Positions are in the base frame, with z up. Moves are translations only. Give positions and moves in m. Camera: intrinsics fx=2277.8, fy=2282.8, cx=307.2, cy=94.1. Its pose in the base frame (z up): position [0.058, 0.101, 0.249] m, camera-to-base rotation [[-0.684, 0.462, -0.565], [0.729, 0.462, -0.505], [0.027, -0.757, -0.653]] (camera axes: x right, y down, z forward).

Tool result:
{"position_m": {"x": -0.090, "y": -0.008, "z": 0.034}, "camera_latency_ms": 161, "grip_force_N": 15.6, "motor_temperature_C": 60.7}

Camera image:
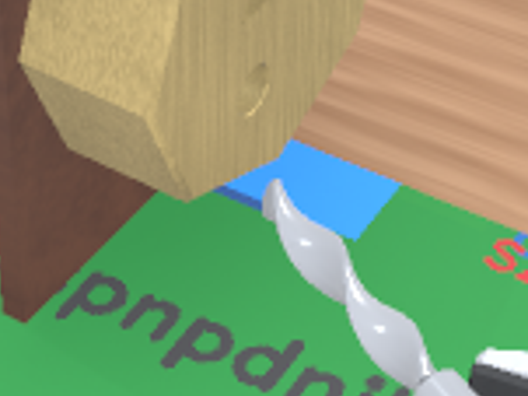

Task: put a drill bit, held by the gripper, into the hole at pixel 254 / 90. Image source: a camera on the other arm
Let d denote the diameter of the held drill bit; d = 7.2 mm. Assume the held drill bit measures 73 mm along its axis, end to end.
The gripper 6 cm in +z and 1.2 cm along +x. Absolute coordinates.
{"x": -0.078, "y": -0.008, "z": 0.094}
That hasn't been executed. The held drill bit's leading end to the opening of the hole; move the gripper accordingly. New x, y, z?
{"x": -0.102, "y": -0.023, "z": 0.037}
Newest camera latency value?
161 ms
